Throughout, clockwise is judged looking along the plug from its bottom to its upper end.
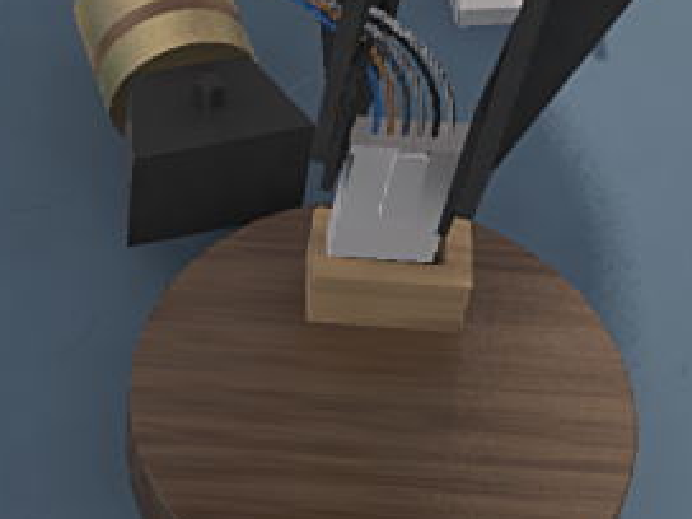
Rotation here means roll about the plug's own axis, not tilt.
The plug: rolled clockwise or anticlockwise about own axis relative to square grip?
Clockwise

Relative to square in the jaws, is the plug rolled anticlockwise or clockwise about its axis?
Clockwise
